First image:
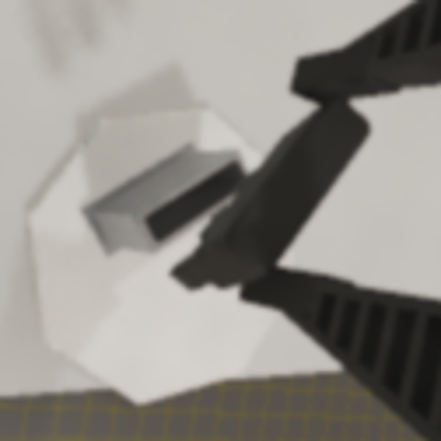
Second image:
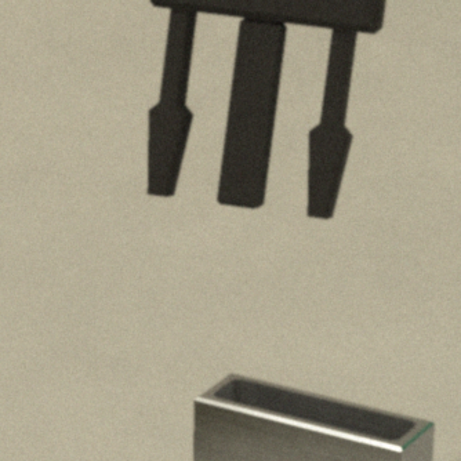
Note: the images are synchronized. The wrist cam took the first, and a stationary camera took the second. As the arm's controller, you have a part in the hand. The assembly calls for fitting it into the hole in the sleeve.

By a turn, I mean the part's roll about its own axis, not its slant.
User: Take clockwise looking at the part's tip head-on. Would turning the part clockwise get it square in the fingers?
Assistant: Yes

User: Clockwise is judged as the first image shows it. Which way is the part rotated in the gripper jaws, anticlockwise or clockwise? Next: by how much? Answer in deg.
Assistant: Clockwise, 25 degrees
